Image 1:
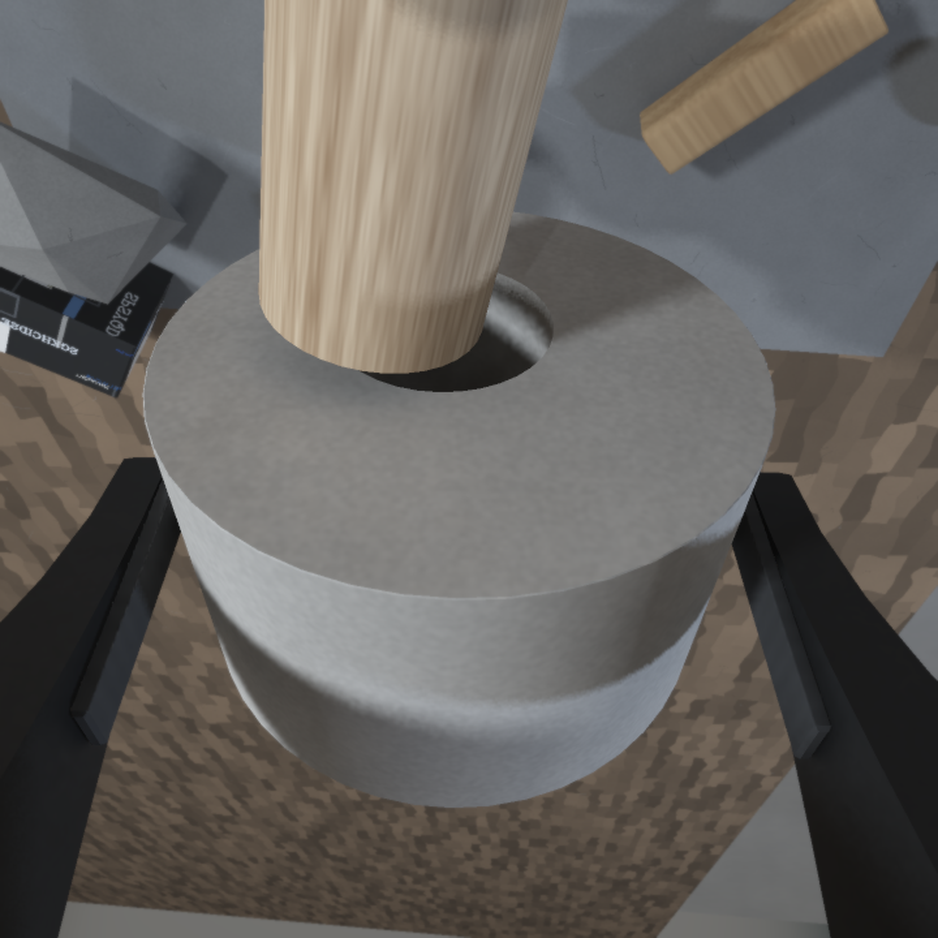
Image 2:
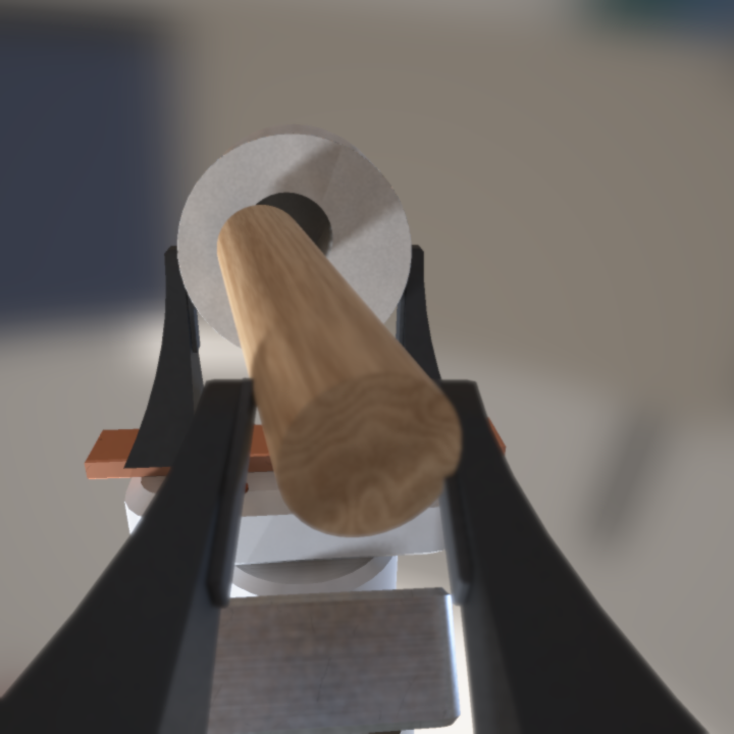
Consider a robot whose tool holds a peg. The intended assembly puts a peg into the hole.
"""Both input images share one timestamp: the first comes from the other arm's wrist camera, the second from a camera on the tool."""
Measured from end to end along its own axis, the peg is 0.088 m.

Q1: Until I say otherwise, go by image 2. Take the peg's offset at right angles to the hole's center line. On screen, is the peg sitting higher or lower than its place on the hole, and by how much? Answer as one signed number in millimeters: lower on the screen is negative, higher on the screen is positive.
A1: -1.6 mm

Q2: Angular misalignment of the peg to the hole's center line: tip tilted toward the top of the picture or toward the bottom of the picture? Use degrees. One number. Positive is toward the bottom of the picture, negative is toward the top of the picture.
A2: -1

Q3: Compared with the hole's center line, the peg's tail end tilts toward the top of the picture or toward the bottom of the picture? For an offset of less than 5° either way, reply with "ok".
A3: ok

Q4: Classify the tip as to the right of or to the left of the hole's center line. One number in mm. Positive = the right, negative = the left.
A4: -5.9

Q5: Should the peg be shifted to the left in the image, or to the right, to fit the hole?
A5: It should be shifted to the right.

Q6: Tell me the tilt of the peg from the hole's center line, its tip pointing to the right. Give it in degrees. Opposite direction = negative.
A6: -10

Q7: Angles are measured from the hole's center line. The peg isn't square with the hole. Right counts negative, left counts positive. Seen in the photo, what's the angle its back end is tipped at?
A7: -10°
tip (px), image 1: [374, 301]
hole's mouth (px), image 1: [442, 321]
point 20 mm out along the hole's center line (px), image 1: [442, 94]
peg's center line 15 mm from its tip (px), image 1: [397, 132]
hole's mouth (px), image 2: [288, 238]
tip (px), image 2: [261, 249]
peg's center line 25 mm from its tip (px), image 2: [278, 281]
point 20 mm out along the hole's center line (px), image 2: [287, 261]
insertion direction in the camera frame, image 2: [-0.10, -0.41, 0.90]
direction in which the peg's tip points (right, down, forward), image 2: [-0.28, -0.41, 0.87]
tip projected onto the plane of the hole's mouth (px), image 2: [262, 245]
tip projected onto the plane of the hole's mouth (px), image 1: [376, 330]
